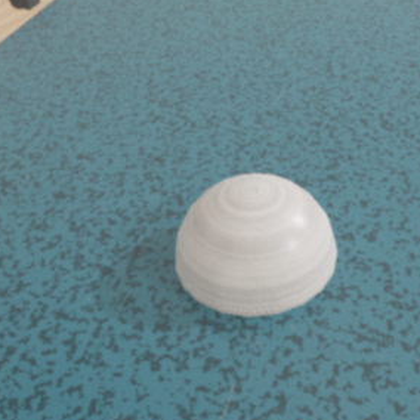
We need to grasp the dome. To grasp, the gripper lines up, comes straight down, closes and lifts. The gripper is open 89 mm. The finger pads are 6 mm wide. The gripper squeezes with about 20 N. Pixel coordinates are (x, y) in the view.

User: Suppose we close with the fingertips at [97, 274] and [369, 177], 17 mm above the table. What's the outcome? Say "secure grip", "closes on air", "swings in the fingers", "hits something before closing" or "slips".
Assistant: slips
